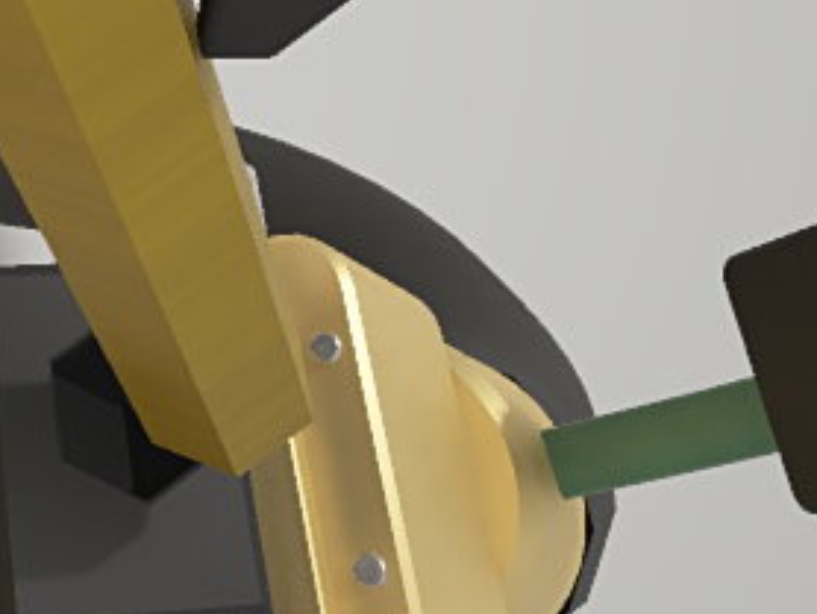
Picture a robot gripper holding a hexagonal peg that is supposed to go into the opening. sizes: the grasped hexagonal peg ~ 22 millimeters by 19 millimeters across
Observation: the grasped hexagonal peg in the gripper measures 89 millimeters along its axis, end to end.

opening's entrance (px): (136, 403)
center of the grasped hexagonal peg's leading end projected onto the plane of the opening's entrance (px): (185, 413)
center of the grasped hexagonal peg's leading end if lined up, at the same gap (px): (172, 378)

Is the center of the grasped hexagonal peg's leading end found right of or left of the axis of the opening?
right

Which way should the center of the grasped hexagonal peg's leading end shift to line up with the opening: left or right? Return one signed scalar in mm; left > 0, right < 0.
7

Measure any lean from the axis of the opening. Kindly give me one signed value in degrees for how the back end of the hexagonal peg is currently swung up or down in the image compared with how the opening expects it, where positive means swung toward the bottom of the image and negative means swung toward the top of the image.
-15°

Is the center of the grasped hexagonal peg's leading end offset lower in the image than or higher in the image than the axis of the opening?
lower

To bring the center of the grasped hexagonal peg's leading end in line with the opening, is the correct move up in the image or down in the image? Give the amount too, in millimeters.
up, 1 mm

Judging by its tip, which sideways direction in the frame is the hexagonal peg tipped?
Right

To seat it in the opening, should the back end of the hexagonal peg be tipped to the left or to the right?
right

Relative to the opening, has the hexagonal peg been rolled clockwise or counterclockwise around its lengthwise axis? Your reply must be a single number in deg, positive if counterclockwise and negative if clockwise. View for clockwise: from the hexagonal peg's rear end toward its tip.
-4

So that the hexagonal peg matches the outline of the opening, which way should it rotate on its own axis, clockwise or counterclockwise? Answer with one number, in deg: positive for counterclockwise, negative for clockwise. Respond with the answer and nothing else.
4
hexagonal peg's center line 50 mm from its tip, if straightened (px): (408, 280)
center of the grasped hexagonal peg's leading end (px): (226, 388)
